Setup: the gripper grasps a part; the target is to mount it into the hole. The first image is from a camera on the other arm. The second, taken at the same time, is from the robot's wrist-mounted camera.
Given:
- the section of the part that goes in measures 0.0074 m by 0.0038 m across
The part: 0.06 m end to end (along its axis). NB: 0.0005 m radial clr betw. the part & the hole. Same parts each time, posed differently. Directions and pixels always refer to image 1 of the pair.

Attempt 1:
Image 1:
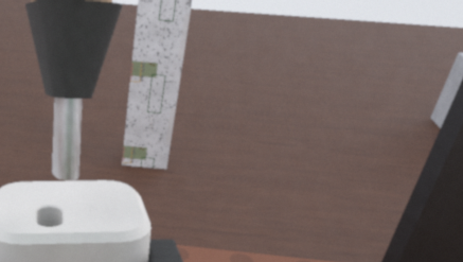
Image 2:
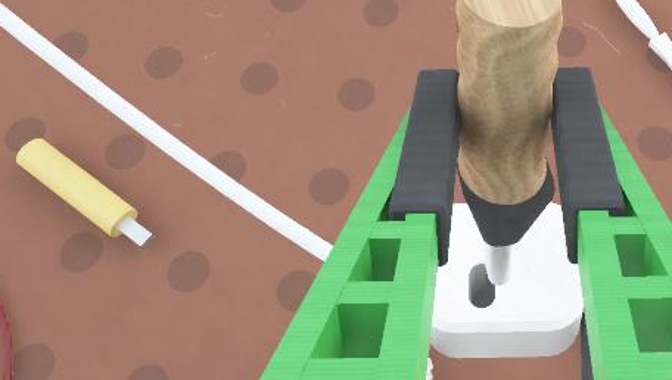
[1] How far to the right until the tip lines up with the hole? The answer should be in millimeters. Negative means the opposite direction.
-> -2.8

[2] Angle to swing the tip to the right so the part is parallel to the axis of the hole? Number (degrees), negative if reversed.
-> 2

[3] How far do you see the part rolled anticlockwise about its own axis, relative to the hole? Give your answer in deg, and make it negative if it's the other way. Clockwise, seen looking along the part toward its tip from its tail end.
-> 12

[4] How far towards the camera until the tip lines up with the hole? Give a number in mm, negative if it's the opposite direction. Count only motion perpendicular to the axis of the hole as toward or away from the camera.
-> 0.2

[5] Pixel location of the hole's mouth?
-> [49, 215]

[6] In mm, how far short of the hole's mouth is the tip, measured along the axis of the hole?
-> 7.7 mm

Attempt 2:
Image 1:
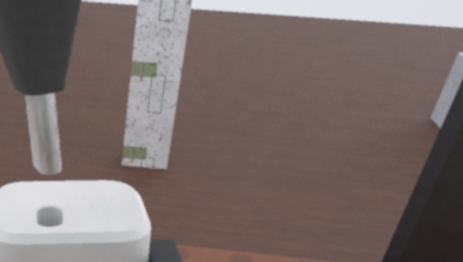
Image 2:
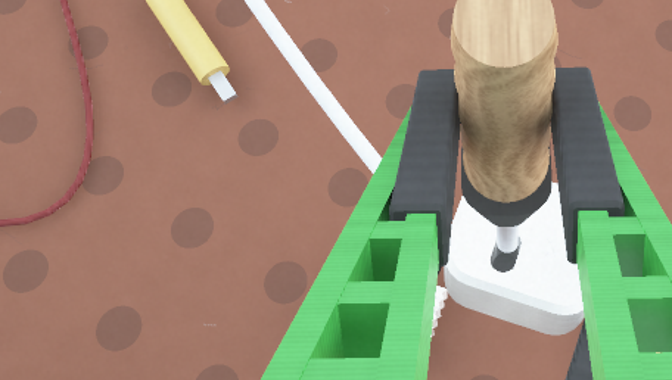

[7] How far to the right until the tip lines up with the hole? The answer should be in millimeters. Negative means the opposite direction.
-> 0.3

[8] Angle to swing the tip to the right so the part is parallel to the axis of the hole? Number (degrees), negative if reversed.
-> -5

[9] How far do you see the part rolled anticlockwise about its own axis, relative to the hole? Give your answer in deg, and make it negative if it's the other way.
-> 18

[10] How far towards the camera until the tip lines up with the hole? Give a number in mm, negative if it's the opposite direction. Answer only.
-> -0.3

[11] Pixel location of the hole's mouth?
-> [49, 215]

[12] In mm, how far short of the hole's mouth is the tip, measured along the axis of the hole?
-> 9.4 mm

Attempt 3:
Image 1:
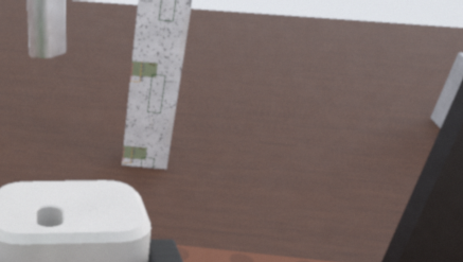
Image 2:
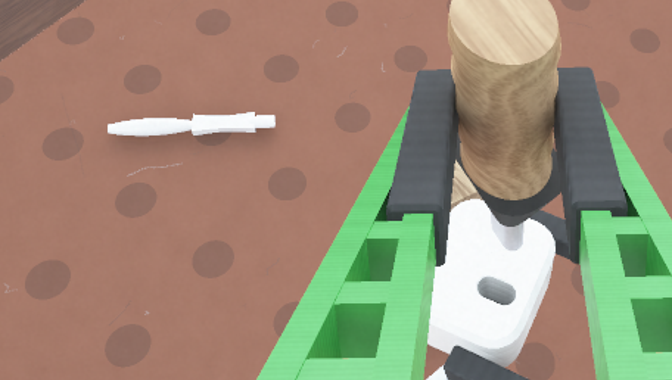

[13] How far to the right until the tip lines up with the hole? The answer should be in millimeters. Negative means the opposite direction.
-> -0.1

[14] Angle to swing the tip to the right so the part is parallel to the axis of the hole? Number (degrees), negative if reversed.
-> -1

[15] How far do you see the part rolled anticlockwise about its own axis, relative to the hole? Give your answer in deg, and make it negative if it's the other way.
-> -34

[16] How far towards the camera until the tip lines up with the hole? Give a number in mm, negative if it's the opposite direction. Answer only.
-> -1.5

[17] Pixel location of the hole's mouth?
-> [49, 215]

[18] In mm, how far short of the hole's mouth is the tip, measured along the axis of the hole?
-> 29.0 mm

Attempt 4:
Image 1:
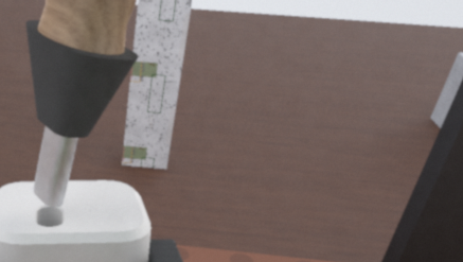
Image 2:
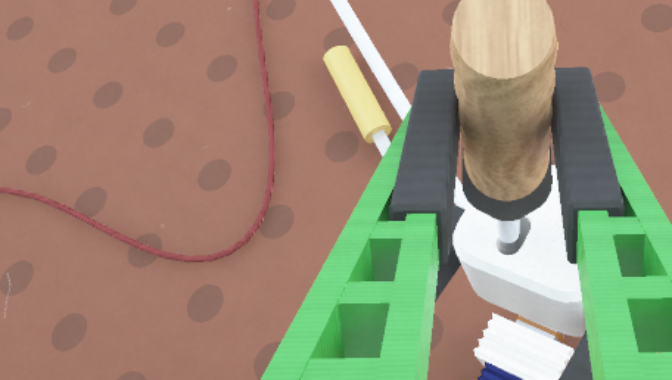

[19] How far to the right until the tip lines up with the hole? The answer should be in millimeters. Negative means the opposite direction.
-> 0.3

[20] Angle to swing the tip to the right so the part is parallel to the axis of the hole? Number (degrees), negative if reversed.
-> 11

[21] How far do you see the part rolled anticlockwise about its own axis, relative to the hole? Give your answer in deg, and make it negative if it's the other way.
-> 28

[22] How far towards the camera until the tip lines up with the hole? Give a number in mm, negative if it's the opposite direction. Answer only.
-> -0.1

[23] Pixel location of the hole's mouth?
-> [49, 215]

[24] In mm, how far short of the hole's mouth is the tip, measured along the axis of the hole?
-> 3.6 mm

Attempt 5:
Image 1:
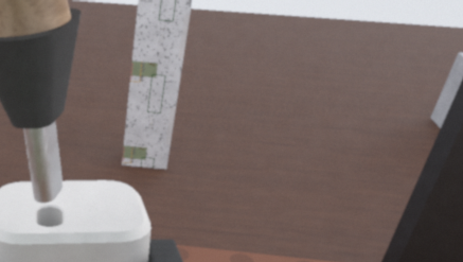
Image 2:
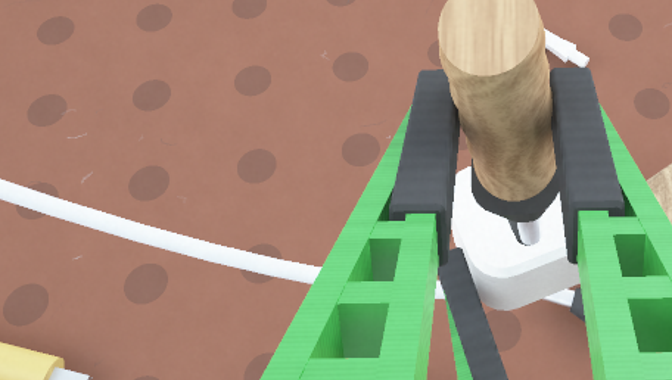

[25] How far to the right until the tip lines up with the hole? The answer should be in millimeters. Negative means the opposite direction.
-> 0.1

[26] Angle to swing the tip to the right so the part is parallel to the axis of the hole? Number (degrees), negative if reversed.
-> -6

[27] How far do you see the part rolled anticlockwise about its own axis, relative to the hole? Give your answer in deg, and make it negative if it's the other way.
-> -22

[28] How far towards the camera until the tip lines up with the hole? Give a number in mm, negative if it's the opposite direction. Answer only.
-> -3.7

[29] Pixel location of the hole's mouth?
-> [49, 215]

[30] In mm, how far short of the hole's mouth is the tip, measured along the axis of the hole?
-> 6.2 mm
